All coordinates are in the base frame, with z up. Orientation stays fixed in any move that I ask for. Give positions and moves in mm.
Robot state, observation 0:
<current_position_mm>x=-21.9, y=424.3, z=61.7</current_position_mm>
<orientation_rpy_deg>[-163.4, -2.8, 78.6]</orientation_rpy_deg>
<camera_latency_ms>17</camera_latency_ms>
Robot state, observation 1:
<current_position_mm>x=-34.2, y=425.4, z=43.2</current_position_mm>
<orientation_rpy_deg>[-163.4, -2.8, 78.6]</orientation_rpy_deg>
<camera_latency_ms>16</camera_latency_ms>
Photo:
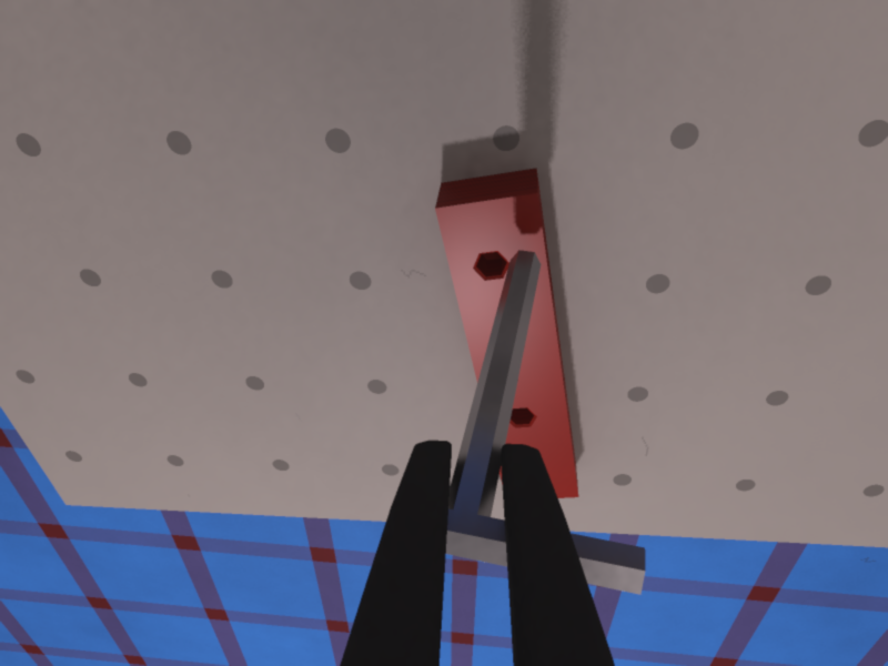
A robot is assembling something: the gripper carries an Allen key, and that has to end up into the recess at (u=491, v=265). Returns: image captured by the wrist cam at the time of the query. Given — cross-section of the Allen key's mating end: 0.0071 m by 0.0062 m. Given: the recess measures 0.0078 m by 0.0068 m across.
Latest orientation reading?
[-163.4, -2.8, 78.6]
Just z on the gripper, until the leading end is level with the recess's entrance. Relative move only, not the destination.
x=0.0, y=0.0, z=-7.8
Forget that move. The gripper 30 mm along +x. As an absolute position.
x=-4.2, y=425.4, z=43.2
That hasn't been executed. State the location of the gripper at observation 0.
x=-21.9, y=424.3, z=61.7
